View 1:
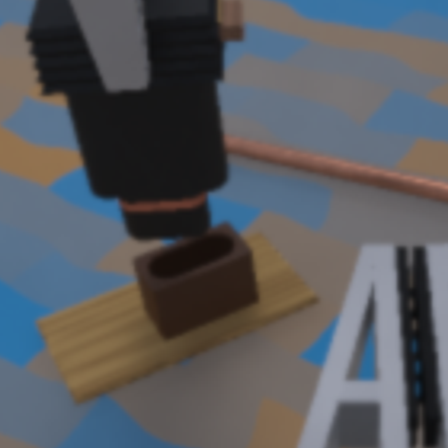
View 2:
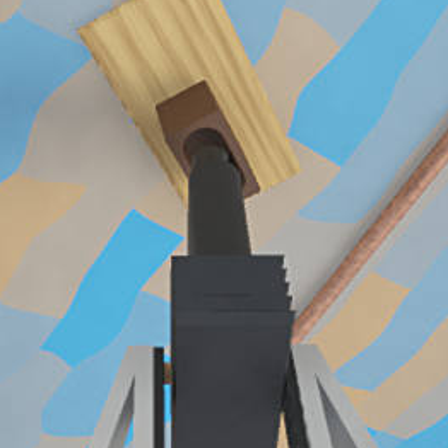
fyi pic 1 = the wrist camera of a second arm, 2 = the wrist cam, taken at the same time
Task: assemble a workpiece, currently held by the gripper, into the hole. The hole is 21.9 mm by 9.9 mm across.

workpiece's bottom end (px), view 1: (169, 227)
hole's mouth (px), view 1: (191, 255)
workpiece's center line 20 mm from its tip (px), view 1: (155, 164)
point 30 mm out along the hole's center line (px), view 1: (172, 153)
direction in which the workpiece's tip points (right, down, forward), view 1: [0.04, 0.75, 0.66]
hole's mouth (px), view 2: (214, 165)
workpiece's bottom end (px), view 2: (208, 182)
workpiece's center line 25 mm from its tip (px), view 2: (215, 250)
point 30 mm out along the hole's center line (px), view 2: (242, 238)
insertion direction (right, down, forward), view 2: [-0.13, -0.60, 0.79]
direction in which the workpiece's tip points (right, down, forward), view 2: [0.01, -0.62, 0.78]
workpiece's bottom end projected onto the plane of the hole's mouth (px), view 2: (199, 155)
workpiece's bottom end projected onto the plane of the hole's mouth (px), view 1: (177, 266)

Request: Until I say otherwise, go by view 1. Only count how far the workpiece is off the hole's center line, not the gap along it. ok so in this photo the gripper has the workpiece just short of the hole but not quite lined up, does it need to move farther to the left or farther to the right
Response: farther to the right

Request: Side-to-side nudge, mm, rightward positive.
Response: 3.9 mm

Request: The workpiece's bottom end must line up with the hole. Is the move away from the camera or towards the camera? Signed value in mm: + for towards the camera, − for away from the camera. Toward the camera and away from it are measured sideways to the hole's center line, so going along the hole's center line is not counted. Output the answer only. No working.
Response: -3.2

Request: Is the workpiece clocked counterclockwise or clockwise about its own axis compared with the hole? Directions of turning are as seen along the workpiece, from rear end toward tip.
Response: clockwise

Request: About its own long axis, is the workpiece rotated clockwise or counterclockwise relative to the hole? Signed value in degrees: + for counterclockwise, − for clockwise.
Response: -27

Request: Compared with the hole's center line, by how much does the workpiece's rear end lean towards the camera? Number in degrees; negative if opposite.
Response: 8

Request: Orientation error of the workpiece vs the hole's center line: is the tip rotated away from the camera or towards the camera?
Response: away

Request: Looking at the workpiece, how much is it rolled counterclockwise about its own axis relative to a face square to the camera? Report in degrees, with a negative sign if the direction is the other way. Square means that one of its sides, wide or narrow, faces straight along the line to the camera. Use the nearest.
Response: -11
